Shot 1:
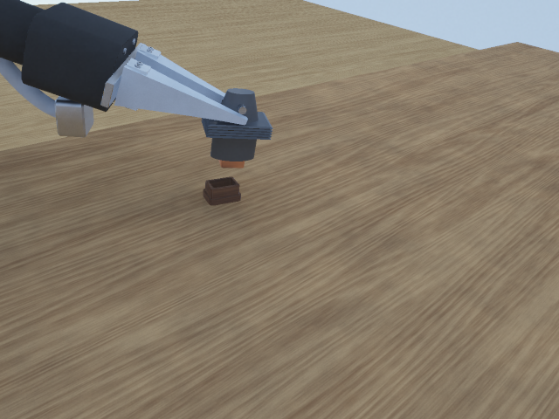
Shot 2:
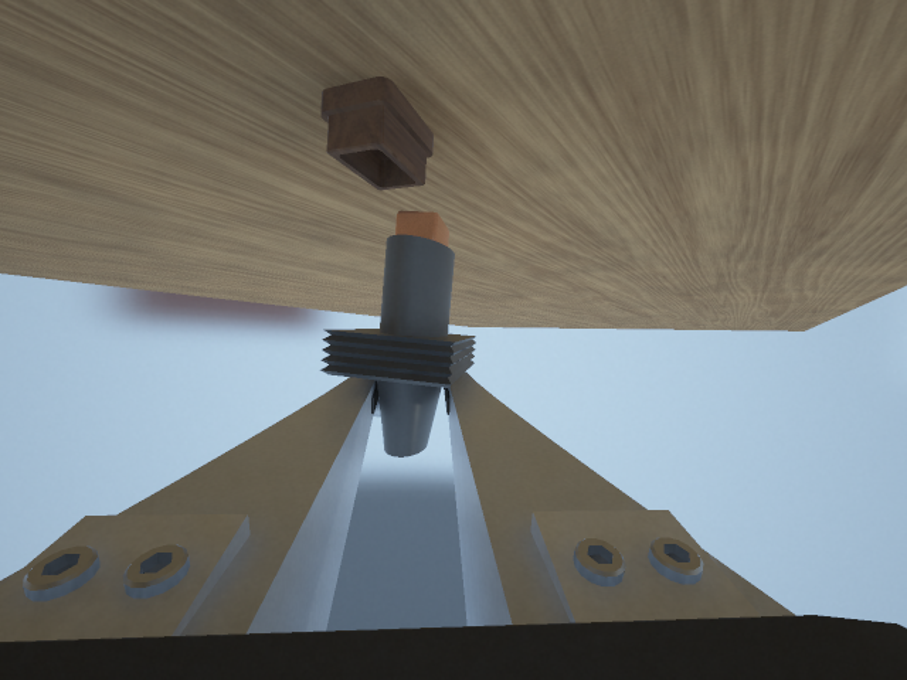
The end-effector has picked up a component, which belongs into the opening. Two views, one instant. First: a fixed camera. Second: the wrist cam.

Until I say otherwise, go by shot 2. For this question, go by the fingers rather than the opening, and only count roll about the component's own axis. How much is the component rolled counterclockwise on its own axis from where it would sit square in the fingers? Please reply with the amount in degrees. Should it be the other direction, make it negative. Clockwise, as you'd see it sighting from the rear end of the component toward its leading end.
13

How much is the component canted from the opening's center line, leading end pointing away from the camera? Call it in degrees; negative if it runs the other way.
-4

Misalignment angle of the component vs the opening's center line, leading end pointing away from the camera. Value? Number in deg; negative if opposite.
-4

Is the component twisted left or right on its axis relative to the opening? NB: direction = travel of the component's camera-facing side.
right

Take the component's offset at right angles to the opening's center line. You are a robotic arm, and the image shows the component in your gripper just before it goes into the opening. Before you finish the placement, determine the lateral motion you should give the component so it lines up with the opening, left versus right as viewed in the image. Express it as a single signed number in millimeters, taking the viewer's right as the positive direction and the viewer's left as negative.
-14.6 mm

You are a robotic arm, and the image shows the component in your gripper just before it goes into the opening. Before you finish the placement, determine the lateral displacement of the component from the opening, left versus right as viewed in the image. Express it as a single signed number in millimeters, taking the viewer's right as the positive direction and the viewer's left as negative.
+14.6 mm

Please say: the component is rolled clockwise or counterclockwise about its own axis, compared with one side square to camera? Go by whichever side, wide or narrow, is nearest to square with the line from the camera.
counterclockwise

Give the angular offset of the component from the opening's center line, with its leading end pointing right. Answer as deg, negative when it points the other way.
2

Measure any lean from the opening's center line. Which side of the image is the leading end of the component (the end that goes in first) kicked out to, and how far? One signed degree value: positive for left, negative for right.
-2°

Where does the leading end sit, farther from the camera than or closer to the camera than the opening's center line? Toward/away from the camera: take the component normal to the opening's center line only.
farther
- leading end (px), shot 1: [231, 164]
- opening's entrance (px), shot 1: [222, 182]
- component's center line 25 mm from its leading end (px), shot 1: [234, 140]
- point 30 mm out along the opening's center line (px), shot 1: [224, 153]
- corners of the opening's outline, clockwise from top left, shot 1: [208, 181], [231, 177], [237, 184], [213, 188]
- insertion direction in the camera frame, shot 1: [-0.10, 0.85, 0.52]
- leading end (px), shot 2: [425, 221]
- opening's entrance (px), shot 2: [379, 170]
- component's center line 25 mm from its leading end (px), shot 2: [418, 299]
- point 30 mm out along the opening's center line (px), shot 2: [374, 270]
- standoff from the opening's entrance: 12.0 mm
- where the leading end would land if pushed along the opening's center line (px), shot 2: [426, 183]
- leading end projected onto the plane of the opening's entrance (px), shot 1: [230, 176]

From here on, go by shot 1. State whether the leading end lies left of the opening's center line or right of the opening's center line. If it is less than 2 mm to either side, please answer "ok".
right
